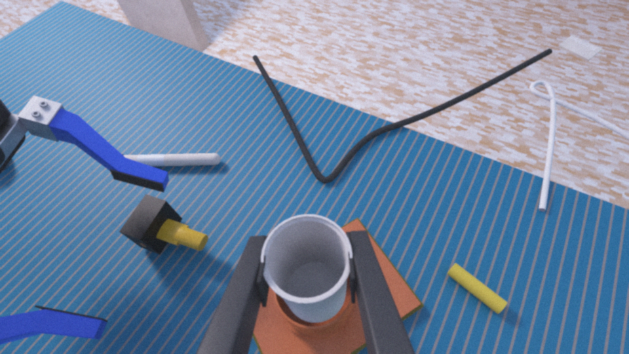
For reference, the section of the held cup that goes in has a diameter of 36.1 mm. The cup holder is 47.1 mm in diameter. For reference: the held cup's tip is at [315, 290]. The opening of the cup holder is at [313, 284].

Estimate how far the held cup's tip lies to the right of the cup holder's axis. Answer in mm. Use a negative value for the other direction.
0.4
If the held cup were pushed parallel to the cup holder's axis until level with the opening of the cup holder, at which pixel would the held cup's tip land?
[315, 291]
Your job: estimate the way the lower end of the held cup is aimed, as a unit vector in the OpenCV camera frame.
[0.07, 0.54, 0.84]
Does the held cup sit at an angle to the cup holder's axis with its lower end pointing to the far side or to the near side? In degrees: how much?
0°
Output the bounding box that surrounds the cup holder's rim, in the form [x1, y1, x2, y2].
[275, 248, 352, 326]
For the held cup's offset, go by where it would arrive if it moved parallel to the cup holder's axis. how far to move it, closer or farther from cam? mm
farther, 4.0 mm
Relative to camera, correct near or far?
Far
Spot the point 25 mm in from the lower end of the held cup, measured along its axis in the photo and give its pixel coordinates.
[312, 278]
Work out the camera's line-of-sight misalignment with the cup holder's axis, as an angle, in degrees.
16°
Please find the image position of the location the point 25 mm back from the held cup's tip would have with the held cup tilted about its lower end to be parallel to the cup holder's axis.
[312, 278]
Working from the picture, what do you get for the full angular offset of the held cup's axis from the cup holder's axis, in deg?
0°
